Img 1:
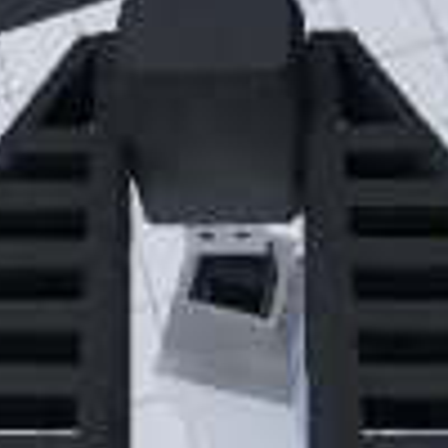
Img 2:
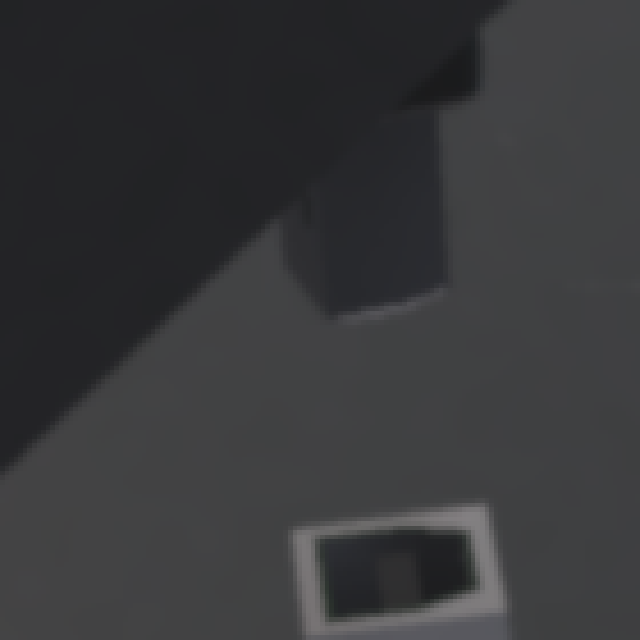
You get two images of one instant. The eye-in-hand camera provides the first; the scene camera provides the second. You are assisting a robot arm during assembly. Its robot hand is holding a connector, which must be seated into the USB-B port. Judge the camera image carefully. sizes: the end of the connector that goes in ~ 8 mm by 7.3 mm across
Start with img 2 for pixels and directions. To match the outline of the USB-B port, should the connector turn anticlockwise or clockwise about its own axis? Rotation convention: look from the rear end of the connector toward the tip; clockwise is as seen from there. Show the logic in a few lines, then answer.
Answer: Across its tip, its midline runs from [306, 296] to [432, 271]
Matched to the USB-B port, that would run from [303, 290] to [436, 278]
So it's rolled about 14° anticlockwise
So: Clockwise

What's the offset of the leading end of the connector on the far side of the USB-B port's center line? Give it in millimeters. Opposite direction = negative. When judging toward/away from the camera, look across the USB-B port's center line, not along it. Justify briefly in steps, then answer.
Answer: Img 2: tip at [369, 284], USB-B port at [397, 569]
Img 1: tip at [226, 221], USB-B port at [236, 272]
Let g be the gap along the axis, d the offset away from img 2's camera, and s the offset to the right in img 2
s ≈ 0.4 mm
In img 2 it looks 15.5 mm out along the axis: 0.86 g + 0.5 d = 15.5
In img 1 it looks -0.9 mm across the axis (right is positive): -0.96 d + 0.28 s = -0.9
Solving: g = 17.4 mm, d = 1.1 mm
So: 1.1

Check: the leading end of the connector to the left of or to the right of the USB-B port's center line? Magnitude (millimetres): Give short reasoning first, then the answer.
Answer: Tip at [369, 284], USB-B port at [397, 569]
Gap along the axis ≈ 17.3 mm
Pushed straight in, it lands at [403, 559]
Its miss has a component of 7.1 px to the right
Scale that way ≈ 17.52 px/mm
Offset = 7.1 / 17.52 = 0.4 mm
So: Right, 0.4 mm

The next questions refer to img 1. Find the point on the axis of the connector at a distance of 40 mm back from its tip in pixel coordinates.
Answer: [206, 29]

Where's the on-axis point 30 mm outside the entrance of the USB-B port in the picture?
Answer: [235, 186]

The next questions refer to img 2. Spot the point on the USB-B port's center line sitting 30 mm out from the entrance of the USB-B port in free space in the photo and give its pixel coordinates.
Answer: [336, 75]

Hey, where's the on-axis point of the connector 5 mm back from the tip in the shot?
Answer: [362, 198]

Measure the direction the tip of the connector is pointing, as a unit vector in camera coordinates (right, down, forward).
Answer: [0.04, 0.81, 0.58]

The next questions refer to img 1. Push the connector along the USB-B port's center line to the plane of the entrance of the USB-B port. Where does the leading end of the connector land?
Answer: [228, 266]
